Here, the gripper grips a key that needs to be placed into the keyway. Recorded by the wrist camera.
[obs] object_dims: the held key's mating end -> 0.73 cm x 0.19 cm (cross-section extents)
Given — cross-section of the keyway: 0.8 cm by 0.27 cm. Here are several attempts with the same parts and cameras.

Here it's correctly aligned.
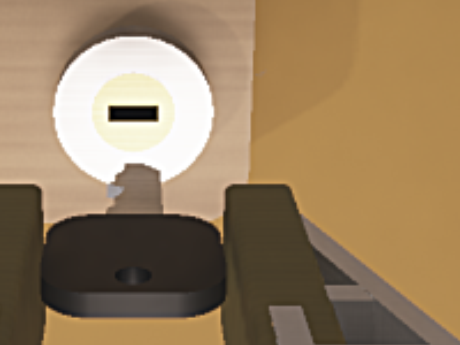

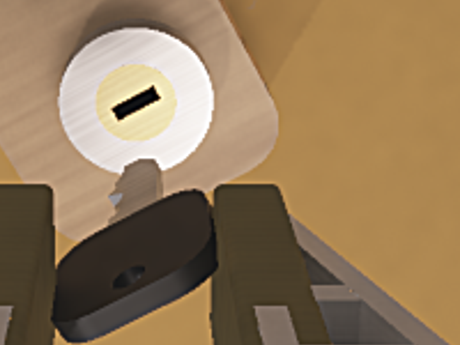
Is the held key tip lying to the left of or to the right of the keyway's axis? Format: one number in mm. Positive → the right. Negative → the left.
-0.3

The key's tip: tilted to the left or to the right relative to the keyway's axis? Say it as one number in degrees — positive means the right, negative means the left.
0.1
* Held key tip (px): (134, 168)
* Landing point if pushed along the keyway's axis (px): (134, 104)
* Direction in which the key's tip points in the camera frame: [0.00, -0.33, 0.94]

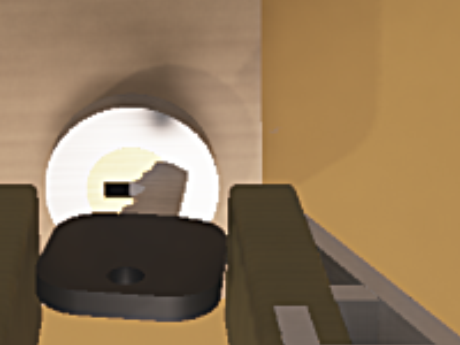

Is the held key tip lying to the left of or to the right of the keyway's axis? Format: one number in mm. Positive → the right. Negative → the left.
4.4

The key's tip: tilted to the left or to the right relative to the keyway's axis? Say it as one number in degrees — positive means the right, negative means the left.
6.6
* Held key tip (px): (163, 167)
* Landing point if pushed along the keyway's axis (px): (163, 150)
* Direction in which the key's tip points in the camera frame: [0.14, -0.33, 0.93]

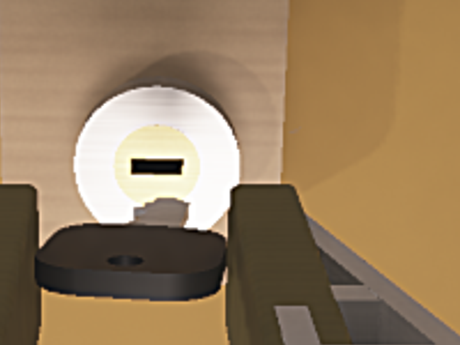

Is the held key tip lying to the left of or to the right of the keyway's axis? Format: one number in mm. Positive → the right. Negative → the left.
1.8

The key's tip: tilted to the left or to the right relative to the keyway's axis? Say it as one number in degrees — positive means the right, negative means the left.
6.4
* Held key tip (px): (166, 203)
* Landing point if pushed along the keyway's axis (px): (168, 169)
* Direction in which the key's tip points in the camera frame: [0.16, -0.15, 0.98]

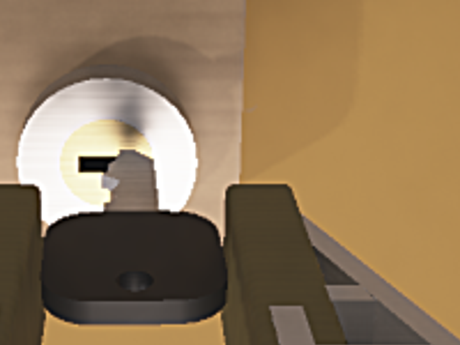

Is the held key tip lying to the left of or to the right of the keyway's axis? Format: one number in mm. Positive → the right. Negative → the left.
2.7

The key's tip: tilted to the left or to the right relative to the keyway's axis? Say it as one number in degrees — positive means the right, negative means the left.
-1.4
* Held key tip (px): (127, 156)
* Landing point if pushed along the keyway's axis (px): (126, 148)
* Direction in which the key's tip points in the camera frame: [-0.03, -0.39, 0.92]

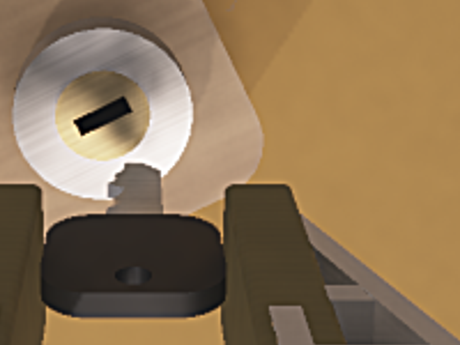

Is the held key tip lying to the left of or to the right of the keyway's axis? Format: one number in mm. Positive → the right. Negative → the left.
3.2

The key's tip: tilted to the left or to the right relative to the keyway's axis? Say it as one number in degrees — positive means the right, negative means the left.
3.3
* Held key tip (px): (133, 168)
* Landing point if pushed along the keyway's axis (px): (131, 156)
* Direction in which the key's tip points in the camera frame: [0.00, -0.33, 0.94]

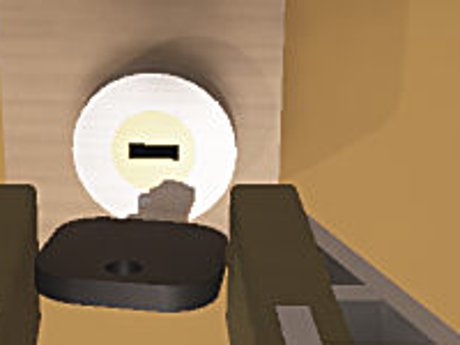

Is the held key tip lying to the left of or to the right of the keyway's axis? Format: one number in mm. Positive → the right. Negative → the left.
3.7

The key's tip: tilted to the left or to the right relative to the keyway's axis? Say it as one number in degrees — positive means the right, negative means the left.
5.5
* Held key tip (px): (172, 186)
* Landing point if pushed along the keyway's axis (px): (180, 142)
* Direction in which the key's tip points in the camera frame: [0.18, -0.24, 0.95]

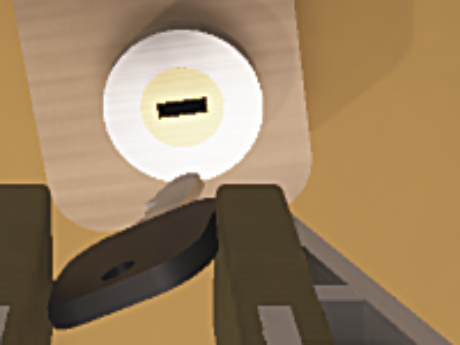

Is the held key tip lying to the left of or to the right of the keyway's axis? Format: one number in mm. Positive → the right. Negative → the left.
1.1

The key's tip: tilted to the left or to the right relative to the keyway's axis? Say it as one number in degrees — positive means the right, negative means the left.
8.6
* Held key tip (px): (182, 181)
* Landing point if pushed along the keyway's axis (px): (187, 128)
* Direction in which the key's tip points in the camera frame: [0.22, -0.26, 0.94]
